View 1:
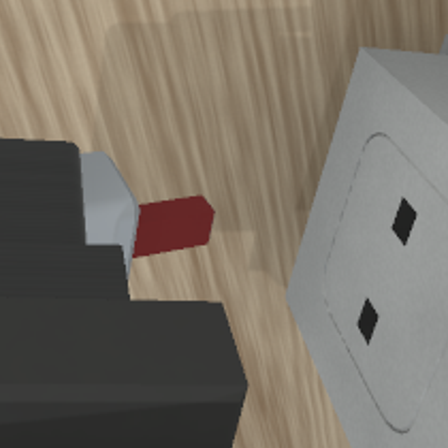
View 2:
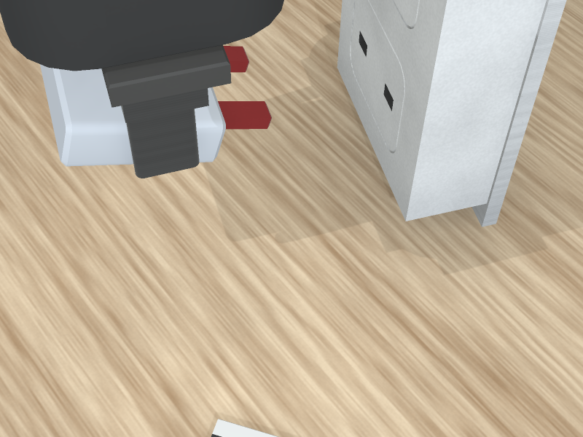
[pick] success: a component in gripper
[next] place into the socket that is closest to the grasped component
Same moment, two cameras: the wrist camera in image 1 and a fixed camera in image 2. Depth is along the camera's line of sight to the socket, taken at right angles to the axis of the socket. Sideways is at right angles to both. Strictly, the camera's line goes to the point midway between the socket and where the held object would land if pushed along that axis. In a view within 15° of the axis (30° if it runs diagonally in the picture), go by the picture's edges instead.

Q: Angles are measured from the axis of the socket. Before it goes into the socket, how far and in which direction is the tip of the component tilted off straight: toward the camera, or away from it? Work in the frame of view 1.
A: 11° away from the camera
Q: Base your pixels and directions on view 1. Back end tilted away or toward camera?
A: toward
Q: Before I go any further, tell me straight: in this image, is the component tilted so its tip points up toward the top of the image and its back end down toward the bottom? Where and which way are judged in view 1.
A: Yes
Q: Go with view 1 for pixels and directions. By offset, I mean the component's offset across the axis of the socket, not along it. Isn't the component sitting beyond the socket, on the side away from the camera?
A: No
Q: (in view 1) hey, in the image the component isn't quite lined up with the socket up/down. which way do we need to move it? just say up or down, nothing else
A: up
